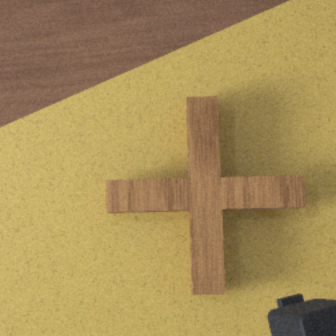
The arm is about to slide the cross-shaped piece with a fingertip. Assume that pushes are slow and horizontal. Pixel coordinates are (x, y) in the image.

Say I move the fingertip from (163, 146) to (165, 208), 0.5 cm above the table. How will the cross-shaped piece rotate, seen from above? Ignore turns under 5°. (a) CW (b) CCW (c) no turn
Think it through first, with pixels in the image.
In the image, it goes mostly down.
The center of mass is at (204, 194).
The push's line passes left of the center of mass.
Pushing down, left of the center of mass, turns it counterclockwise.
Answer: b
